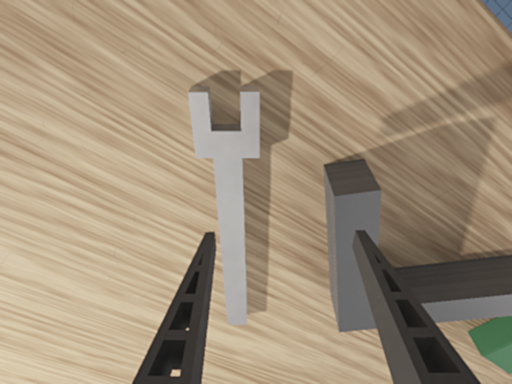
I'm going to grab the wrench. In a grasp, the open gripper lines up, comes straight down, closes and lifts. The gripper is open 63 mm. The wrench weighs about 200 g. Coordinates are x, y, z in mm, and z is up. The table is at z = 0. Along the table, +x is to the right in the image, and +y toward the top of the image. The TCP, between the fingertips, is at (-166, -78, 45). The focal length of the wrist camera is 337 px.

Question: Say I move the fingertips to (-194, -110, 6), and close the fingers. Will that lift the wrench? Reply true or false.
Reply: true
